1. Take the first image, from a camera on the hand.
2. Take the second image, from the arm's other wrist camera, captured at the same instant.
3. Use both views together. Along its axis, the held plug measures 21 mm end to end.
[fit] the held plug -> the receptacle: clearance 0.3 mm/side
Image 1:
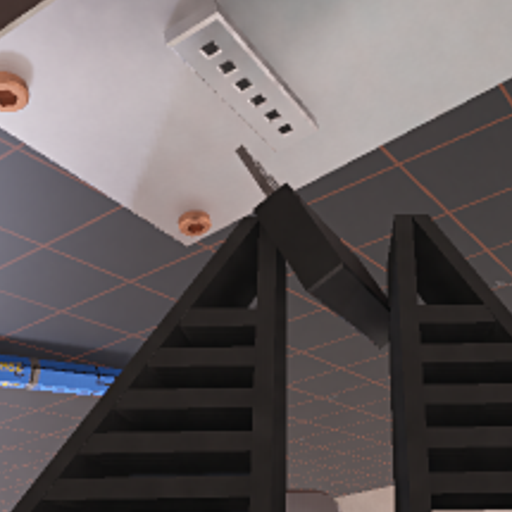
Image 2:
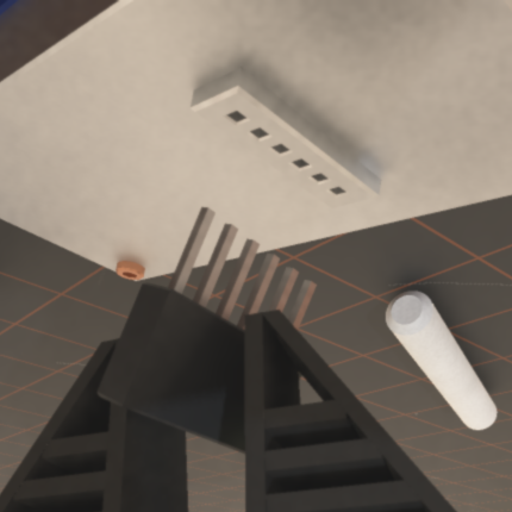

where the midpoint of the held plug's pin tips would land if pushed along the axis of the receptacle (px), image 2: (281, 142)
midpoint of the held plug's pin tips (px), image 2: (263, 248)
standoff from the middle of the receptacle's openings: 12.2 mm

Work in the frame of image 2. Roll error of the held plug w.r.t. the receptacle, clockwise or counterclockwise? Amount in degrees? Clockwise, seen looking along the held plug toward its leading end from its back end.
clockwise, 3°

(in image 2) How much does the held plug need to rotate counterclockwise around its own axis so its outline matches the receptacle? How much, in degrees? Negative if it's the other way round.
3

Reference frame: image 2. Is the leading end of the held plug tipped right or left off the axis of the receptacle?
right

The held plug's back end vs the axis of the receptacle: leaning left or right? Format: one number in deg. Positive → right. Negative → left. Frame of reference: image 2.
-14

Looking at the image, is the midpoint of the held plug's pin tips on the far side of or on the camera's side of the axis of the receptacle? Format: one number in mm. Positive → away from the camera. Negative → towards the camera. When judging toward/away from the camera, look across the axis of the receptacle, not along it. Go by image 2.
-2.8

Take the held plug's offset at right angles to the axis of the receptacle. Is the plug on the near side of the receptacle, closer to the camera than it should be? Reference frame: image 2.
Yes

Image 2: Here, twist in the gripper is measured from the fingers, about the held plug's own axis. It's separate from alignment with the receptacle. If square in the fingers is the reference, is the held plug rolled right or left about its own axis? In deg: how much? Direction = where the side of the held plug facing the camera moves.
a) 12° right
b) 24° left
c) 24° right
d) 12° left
b
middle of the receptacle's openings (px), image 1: (251, 93)
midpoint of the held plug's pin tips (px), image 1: (275, 185)

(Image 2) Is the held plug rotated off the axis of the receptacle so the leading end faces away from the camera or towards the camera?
towards

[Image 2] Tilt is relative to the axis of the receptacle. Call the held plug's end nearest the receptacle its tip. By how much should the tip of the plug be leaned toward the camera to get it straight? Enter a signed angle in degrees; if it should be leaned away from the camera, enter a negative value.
-9°

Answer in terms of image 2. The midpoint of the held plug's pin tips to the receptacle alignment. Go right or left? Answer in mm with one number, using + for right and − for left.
1.3

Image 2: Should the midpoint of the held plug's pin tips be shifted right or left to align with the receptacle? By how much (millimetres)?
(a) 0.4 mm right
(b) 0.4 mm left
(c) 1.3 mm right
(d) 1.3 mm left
c
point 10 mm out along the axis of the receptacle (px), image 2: (276, 241)
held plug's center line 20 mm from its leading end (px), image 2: (190, 423)
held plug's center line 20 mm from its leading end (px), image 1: (360, 307)
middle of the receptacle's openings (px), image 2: (290, 157)
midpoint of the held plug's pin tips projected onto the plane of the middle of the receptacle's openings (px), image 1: (256, 110)
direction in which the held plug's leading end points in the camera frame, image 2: [0.39, -0.92, -0.01]
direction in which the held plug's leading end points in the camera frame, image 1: [-0.50, -0.74, 0.45]
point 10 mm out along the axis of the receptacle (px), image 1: (267, 155)
